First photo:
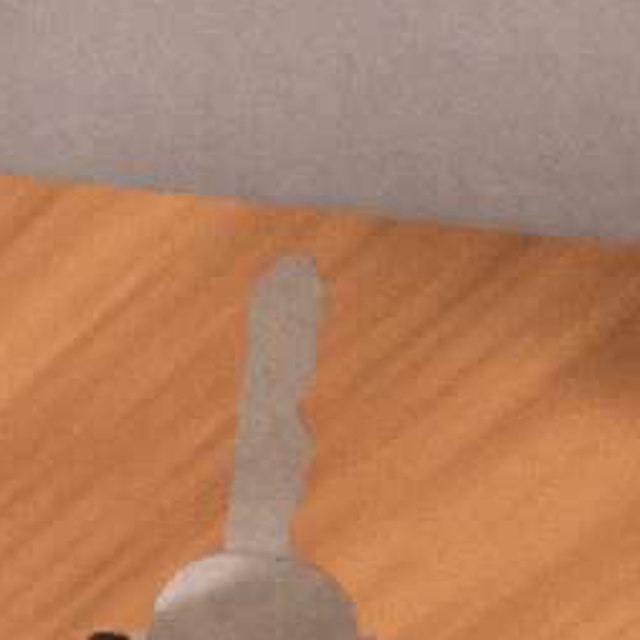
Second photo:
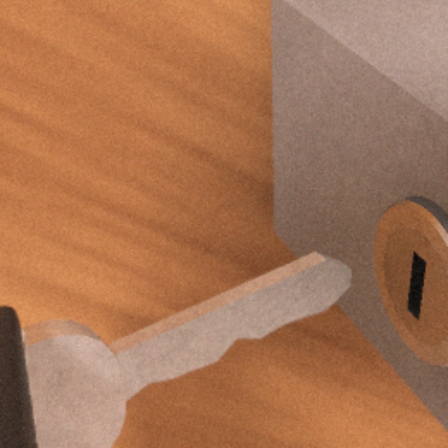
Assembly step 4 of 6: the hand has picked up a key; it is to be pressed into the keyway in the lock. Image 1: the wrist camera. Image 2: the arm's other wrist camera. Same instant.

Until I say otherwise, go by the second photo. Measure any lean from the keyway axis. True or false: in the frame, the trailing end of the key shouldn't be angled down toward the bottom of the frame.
True

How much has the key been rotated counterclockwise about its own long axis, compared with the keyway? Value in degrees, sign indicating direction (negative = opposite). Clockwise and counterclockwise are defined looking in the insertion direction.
+2

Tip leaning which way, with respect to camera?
Away from the camera.

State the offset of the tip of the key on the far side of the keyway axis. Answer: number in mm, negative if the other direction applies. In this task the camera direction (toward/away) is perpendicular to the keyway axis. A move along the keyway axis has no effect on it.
-1.6

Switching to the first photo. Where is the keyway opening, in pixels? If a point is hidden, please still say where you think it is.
(349, 176)

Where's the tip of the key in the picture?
(299, 256)

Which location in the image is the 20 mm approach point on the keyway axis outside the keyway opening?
(326, 401)

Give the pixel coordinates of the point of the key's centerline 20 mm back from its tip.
(274, 478)

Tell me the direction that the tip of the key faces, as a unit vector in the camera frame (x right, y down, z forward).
[0.12, -0.99, -0.12]

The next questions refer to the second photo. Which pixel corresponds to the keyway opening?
(416, 286)

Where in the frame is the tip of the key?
(345, 273)

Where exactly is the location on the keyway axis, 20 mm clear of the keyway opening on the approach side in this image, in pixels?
(239, 345)

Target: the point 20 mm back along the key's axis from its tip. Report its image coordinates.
(177, 349)

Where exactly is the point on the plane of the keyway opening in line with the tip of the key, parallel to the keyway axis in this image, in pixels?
(413, 250)

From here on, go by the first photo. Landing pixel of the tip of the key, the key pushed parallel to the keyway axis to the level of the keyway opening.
(307, 171)
